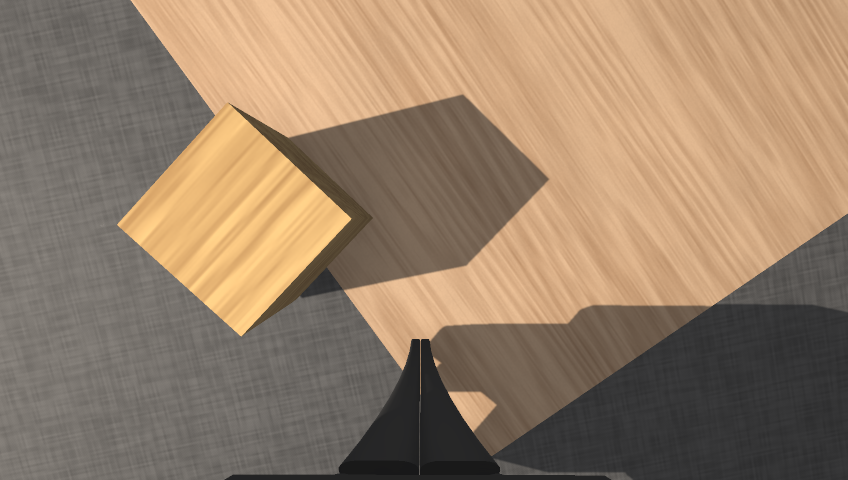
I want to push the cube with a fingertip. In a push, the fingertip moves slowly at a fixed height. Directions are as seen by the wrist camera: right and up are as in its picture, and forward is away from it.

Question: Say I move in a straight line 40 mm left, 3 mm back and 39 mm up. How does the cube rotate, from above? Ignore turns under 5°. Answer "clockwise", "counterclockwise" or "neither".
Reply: neither
